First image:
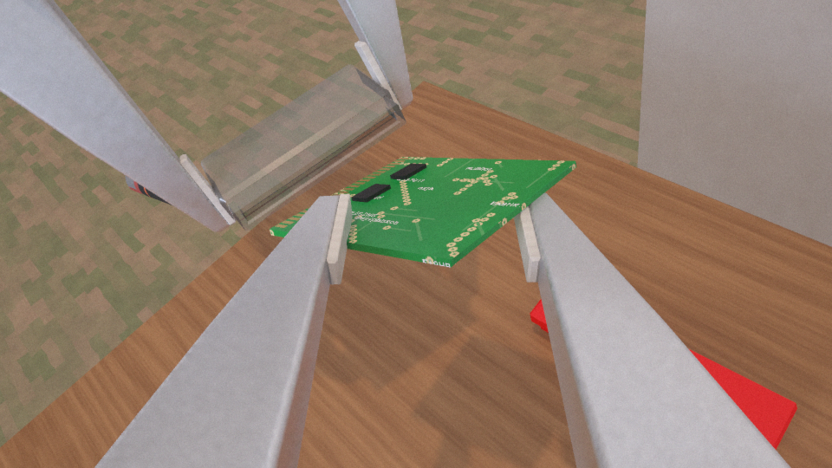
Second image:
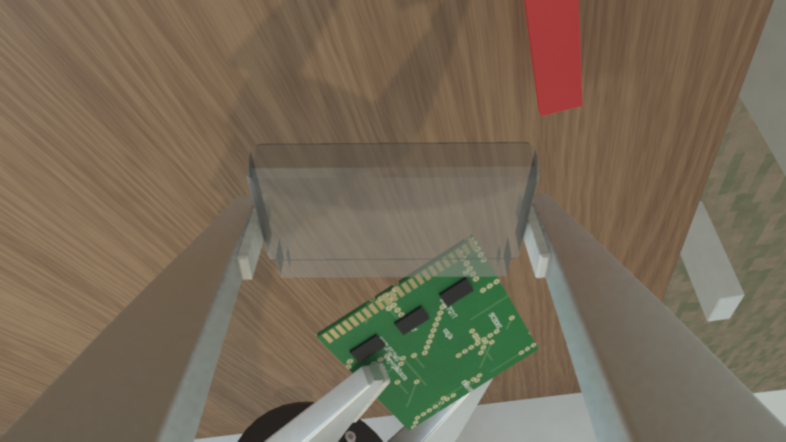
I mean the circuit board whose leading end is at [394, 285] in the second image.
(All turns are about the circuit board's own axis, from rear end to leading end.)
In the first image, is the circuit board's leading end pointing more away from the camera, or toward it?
Away

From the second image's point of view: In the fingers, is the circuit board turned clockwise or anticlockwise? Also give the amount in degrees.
Clockwise, 17°

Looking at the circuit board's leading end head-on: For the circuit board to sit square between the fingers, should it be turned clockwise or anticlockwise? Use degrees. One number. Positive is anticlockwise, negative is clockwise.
17
